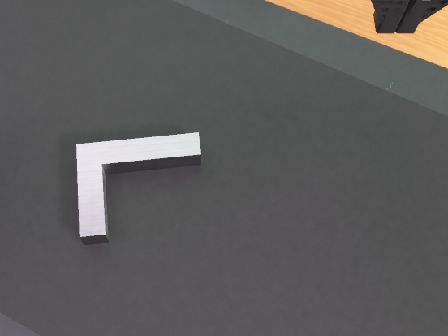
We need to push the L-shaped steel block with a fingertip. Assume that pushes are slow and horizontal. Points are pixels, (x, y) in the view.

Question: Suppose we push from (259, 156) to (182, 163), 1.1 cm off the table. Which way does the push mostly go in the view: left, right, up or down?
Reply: left

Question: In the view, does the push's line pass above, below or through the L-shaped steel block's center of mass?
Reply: Through it

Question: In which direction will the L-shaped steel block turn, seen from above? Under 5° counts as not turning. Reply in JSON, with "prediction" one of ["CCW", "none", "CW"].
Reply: {"prediction": "none"}
